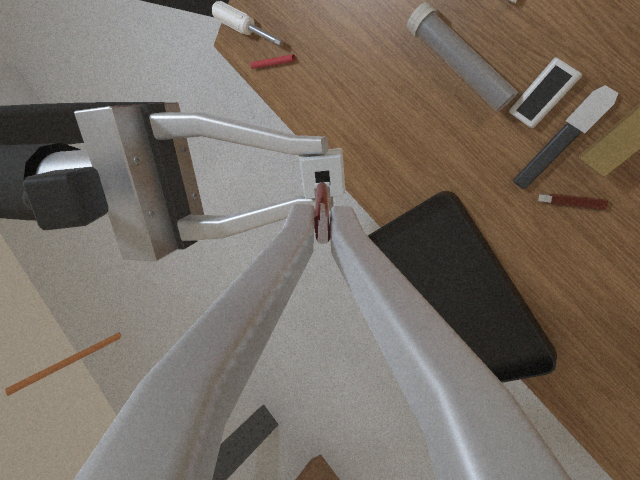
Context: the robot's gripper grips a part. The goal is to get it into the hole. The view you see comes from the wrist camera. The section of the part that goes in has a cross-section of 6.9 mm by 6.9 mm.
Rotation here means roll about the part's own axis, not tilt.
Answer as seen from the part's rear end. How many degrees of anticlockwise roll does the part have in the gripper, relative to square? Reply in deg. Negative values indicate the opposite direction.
9
